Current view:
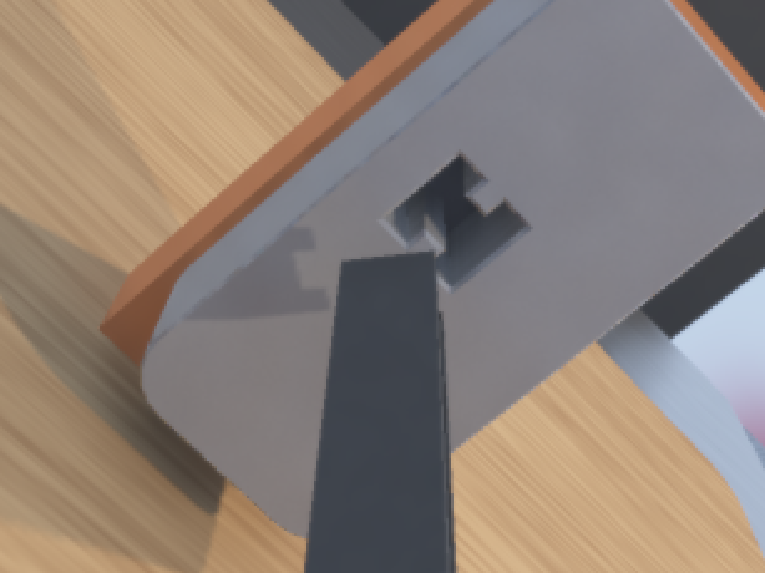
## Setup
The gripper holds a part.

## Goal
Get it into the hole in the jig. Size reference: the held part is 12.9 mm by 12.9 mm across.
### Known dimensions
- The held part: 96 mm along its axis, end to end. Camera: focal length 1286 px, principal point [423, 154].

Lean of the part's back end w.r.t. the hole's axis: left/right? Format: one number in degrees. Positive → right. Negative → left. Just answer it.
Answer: 1

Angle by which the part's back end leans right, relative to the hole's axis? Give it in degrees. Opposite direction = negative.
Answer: 1

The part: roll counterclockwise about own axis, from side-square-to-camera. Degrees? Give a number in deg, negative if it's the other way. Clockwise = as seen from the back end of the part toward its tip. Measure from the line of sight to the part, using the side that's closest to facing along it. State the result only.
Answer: 9

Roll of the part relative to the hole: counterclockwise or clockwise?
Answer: clockwise

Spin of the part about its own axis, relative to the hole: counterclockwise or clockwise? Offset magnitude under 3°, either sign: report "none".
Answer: clockwise

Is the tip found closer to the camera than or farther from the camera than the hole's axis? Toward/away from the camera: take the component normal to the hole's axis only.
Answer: farther

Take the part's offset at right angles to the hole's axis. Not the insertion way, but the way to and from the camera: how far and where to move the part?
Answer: 8.0 mm closer to the camera

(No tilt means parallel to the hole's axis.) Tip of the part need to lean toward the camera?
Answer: No

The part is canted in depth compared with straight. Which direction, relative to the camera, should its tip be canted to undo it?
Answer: Away from the camera
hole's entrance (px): [454, 224]
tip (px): [393, 297]
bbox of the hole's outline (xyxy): [388, 162, 520, 283]
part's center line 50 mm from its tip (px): [387, 514]
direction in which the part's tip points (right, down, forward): [-0.01, -0.34, 0.94]
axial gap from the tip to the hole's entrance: 7.8 mm
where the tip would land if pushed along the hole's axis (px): [394, 275]
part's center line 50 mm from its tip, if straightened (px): [381, 500]
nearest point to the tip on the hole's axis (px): [456, 244]
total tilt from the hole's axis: 2°
